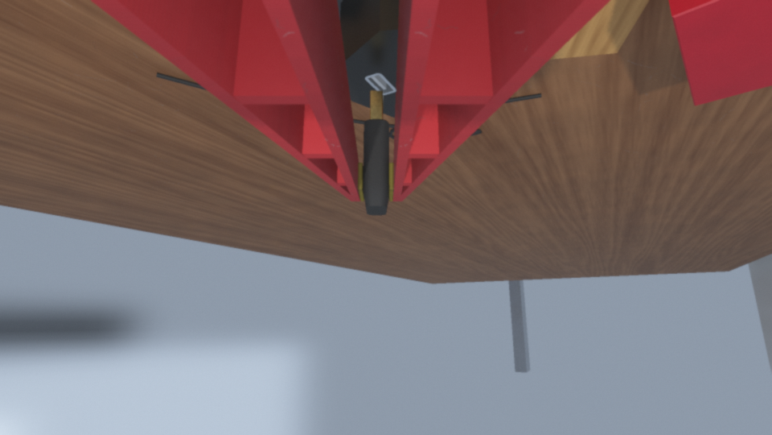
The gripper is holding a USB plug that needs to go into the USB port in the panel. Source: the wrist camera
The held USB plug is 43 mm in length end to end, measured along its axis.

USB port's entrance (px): [381, 84]
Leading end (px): [376, 98]
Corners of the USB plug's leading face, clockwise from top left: [370, 90], [382, 90], [383, 107], [371, 107]
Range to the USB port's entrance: 16.5 cm
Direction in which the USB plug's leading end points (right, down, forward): [0.00, -0.97, 0.24]
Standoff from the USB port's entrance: 9.0 mm
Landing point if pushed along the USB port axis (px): [377, 77]
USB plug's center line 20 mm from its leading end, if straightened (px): [376, 149]
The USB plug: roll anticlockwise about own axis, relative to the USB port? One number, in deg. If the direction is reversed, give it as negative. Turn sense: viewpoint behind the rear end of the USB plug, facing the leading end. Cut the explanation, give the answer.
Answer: -29
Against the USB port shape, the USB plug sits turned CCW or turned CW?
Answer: CW
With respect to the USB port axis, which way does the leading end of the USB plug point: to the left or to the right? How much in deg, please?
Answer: 0 degrees
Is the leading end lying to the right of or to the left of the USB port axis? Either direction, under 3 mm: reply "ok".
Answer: ok
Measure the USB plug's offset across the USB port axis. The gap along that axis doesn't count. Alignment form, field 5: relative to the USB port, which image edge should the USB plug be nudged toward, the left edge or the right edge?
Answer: Right edge
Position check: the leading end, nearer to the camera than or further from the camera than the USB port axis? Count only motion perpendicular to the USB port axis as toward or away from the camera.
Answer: Nearer
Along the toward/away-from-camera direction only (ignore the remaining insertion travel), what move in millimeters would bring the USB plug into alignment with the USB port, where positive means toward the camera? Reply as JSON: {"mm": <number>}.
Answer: {"mm": -5.0}
